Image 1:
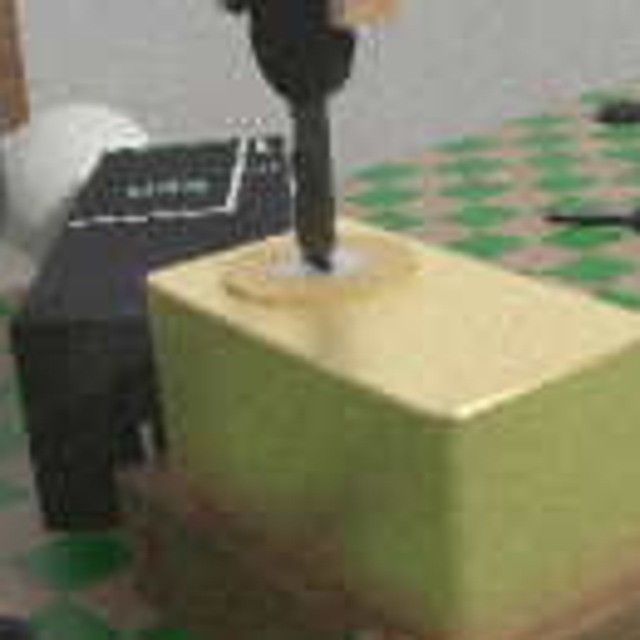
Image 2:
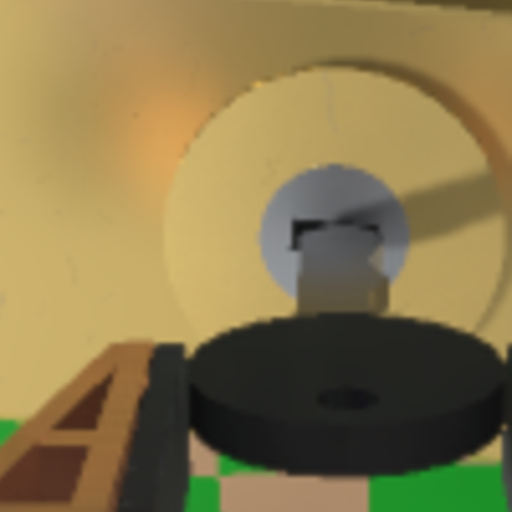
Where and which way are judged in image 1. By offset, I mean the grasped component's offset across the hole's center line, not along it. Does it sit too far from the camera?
Yes.
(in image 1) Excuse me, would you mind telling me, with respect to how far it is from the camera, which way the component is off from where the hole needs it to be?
Too far from the camera
